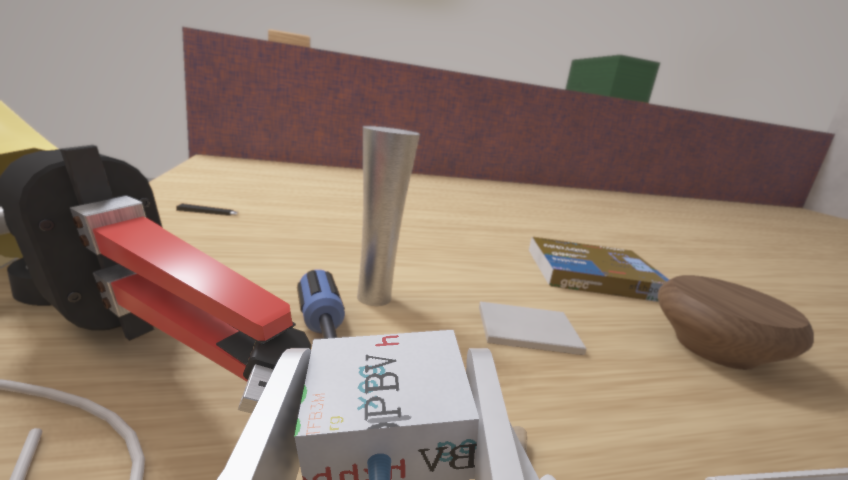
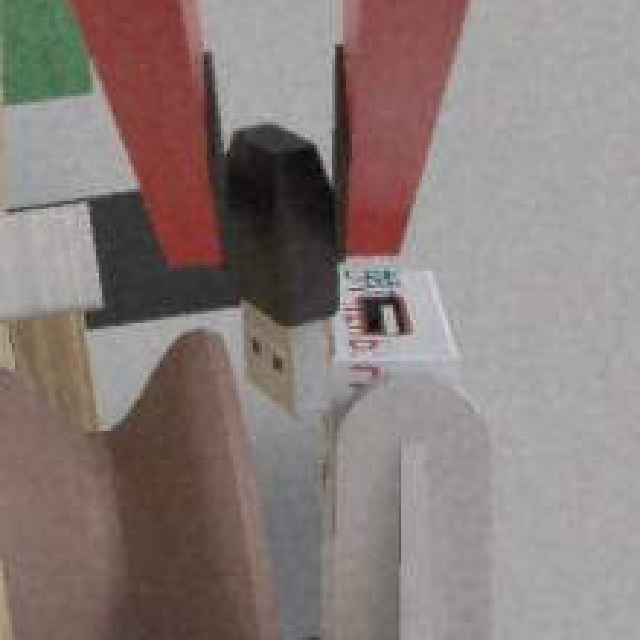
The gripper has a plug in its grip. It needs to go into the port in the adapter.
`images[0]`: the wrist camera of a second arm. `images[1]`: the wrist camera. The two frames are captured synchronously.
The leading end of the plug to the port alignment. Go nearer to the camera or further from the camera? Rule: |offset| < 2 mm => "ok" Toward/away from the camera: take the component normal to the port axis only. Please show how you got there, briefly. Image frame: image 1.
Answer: Image 1: tip at (265, 410), port at (377, 362)
Image 2: tip at (286, 395), port at (383, 314)
Let g be the gap along the axis, d the offset away from image 1's camera, and s the offset to the right in image 1
s ≈ -24.2 mm
In image 1 it looks -9.8 mm out along the axis: 0.66 g - 0.74 d - 0.14 s = -9.8
In image 2 it looks -11.0 mm across the axis (right is positive): -0.96 d - 0.29 s = -11.0
Solving: g = 1.1 mm, d = 18.8 mm
Answer: nearer
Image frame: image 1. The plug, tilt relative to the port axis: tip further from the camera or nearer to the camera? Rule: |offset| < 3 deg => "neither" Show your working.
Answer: Tip at (265, 410)
30 mm back along its center line: (285, 336)
If it were straight, that would be at (287, 333)
The difference has a component of 3.3 px further from the camera
At about 2.62 px/mm, that's 3.3 / 2.62 = 1.3 mm
Its rear end leans asin(1.3 / 30) = 2° that way, so its tip points nearer to the camera
Answer: neither
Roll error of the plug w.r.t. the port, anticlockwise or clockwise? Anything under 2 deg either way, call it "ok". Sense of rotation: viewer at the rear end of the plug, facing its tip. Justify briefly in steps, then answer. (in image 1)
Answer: Across its tip, its midline runs from (240, 403) to (289, 416)
Matched to the port, that would run from (239, 413) to (290, 407)
So it's rolled about 28° anticlockwise
Answer: anticlockwise
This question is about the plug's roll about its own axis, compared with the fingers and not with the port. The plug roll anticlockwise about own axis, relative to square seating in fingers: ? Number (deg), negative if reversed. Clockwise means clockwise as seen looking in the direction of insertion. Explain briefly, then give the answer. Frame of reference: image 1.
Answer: Across its tip, its midline runs from (240, 403) to (289, 416)
Square in the fingers, that would run from (239, 413) to (290, 407)
So it's rolled about 28° anticlockwise
Answer: 28
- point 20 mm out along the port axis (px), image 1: (376, 312)
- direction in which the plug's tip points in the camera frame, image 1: [0.14, 0.39, -0.91]
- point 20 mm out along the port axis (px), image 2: (384, 170)
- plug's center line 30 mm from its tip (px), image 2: (274, 150)
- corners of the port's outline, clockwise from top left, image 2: (360, 297), (398, 297), (407, 332), (366, 333)
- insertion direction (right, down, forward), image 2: [0.05, 0.95, 0.32]
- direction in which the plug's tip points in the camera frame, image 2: [0.09, 0.94, 0.34]
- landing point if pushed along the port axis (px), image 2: (286, 404)
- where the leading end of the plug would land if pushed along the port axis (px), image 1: (263, 414)
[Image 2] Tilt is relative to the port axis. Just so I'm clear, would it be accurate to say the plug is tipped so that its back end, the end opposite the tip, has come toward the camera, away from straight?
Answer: Yes
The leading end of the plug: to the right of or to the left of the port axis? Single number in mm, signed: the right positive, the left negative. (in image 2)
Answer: -11.9
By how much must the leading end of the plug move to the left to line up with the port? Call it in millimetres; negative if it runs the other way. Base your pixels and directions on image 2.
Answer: -11.9
